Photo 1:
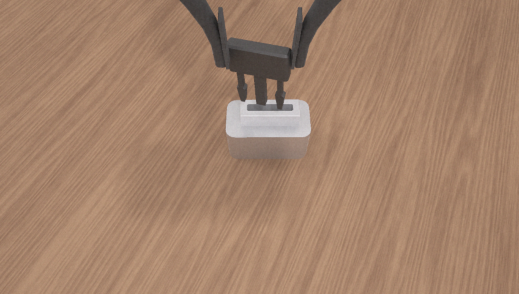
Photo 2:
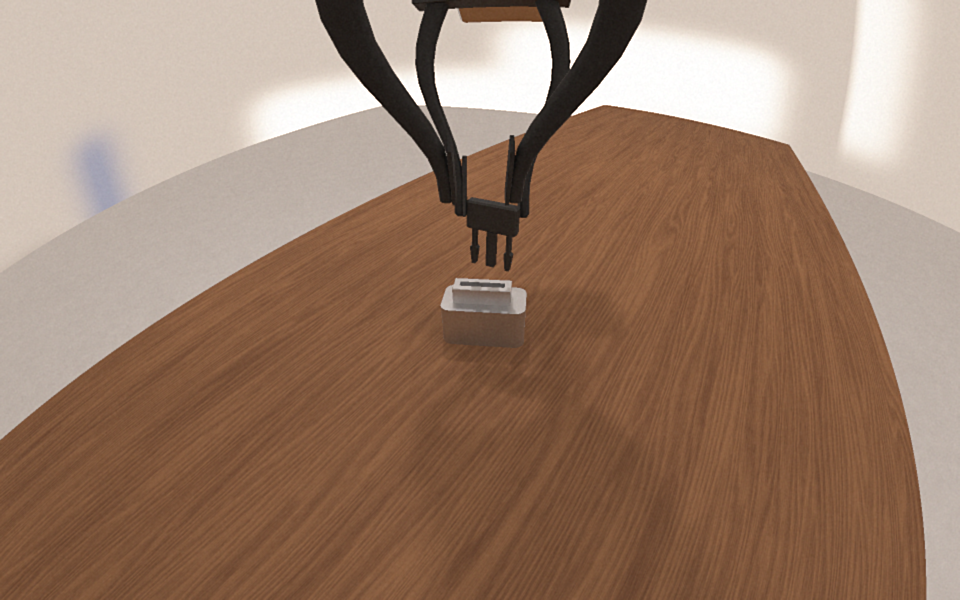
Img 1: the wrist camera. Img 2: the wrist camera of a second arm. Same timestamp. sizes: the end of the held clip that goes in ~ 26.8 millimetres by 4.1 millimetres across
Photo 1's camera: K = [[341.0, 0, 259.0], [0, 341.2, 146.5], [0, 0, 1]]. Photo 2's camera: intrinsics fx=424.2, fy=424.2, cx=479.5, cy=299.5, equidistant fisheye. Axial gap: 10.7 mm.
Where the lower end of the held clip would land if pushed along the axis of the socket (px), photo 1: (261, 114)
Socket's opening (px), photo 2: (482, 284)
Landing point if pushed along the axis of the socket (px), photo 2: (490, 280)

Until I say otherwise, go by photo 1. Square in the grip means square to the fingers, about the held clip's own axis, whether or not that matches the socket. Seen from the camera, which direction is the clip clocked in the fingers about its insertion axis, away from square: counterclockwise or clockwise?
clockwise

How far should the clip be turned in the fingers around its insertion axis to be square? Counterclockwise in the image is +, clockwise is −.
17°
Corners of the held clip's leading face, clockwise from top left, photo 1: (242, 95), (283, 104), (281, 109), (240, 101)
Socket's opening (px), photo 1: (270, 107)
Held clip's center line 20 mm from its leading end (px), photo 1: (260, 77)
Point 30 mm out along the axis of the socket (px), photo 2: (481, 240)
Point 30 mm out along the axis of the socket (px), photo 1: (270, 71)

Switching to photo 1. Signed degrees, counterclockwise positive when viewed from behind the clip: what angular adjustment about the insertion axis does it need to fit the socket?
+17

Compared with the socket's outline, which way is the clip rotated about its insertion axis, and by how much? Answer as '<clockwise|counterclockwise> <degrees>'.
clockwise 17
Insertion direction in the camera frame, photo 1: [0.01, 0.52, 0.86]
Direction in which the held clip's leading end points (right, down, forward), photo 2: [-0.02, 0.81, 0.58]
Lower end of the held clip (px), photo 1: (261, 102)

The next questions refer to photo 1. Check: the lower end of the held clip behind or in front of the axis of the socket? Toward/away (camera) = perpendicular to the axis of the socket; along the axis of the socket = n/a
In front

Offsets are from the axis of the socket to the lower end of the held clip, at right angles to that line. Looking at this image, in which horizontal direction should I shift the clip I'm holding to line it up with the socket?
To the right.

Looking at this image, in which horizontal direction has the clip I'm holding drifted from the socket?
To the left.
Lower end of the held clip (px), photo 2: (490, 265)

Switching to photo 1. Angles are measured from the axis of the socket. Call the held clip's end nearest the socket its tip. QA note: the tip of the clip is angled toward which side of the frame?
Right

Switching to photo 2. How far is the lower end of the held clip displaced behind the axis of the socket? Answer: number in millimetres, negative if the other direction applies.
+4.3
